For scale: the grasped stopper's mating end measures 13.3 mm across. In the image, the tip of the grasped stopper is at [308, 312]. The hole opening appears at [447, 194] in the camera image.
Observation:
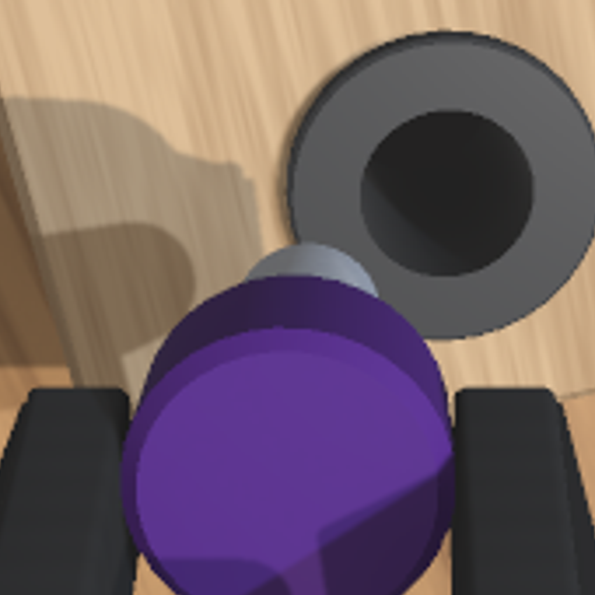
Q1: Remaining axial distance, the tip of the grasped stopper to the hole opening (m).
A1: 0.0184 m
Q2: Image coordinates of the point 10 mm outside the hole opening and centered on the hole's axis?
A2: [462, 235]
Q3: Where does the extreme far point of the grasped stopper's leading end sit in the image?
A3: [324, 377]
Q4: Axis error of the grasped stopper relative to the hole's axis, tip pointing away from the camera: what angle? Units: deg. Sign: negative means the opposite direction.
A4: +3.1
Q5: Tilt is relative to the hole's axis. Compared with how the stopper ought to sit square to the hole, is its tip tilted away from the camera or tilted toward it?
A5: Away from the camera
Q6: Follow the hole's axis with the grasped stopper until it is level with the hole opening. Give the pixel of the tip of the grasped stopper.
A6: [298, 227]
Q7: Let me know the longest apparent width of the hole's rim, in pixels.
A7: 175
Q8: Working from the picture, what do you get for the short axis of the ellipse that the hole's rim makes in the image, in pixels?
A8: 165
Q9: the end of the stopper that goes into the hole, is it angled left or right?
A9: right
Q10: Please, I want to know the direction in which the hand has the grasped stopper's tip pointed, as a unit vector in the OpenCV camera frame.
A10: [0.00, -0.31, 0.95]
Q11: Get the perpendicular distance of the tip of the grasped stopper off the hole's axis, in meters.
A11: 0.0120
